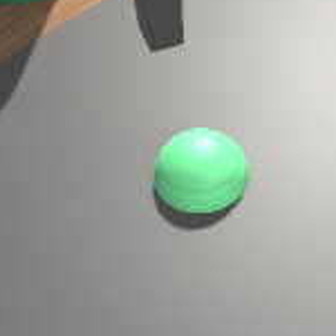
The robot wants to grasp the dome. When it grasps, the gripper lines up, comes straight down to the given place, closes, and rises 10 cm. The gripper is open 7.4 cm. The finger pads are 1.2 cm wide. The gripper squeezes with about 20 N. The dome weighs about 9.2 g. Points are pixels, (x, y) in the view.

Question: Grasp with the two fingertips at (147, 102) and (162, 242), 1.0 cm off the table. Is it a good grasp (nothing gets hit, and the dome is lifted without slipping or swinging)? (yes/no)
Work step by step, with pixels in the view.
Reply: Way in: clear.
The fingers overlap it by 0.5 cm from their tips.
They meet a corner or a slope.
That's too steep for friction to hold.
Answer: no
